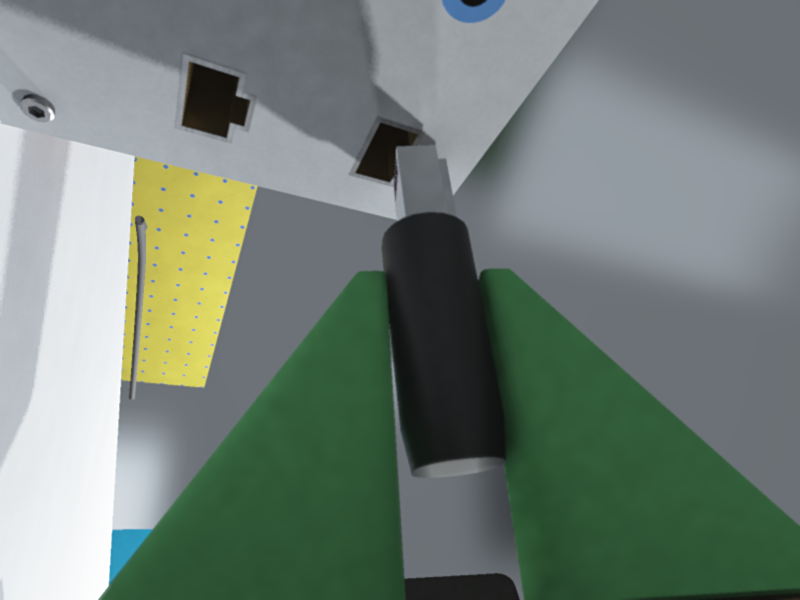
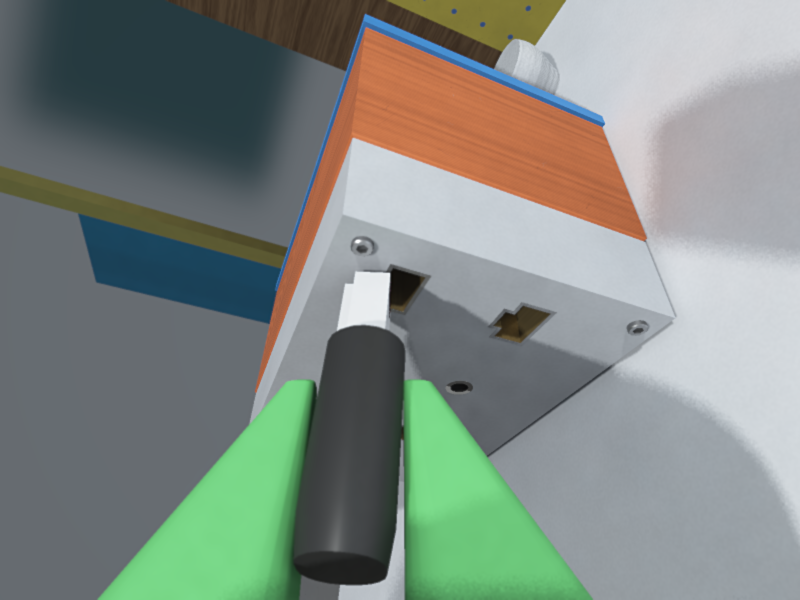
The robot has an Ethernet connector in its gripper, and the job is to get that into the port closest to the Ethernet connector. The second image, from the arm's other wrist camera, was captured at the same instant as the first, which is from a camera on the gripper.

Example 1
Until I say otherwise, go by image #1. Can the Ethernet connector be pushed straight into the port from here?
Not yet. Tilt the Ethernet connector's tail end 5° toward the viewer, pivoting on its tip. Twist it 22° clockwise, as seen from its tail end. Move the Ethernet connector 4.6 mm to the left and 2.2 mm toward the viewer. Then slide it straight in.
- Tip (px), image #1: (413, 168)
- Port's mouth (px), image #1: (385, 154)
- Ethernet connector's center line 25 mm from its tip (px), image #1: (431, 293)
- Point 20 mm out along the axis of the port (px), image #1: (393, 245)
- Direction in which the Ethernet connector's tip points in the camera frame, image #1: [-0.10, -0.89, 0.44]
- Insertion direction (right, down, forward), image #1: [-0.07, -0.86, 0.51]
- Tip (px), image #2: (373, 292)
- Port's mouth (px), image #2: (398, 290)
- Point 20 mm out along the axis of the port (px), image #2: (395, 375)
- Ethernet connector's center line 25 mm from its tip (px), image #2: (361, 399)
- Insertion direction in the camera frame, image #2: [0.02, -0.78, 0.62]
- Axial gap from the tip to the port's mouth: 2.0 mm
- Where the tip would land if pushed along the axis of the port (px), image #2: (374, 285)
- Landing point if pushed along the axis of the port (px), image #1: (412, 160)
